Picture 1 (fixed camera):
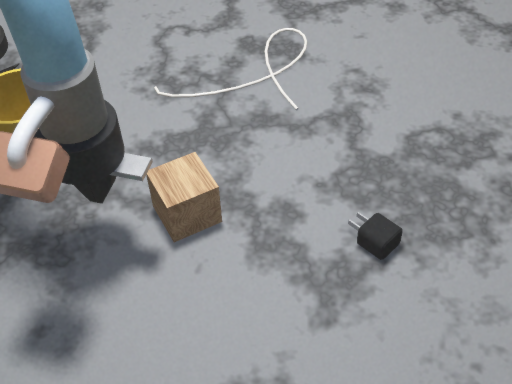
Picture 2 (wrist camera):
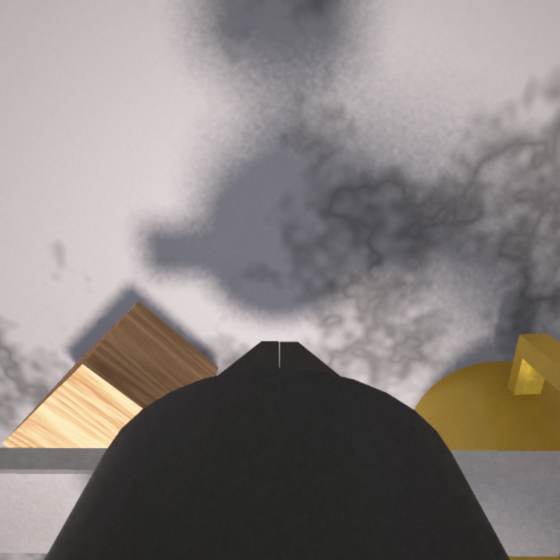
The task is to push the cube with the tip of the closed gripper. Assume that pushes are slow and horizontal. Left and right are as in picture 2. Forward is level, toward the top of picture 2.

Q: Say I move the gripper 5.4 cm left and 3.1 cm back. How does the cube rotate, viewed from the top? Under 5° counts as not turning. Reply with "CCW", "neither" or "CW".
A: neither

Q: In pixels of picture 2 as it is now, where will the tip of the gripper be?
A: (139, 419)

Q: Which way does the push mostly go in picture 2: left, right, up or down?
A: left
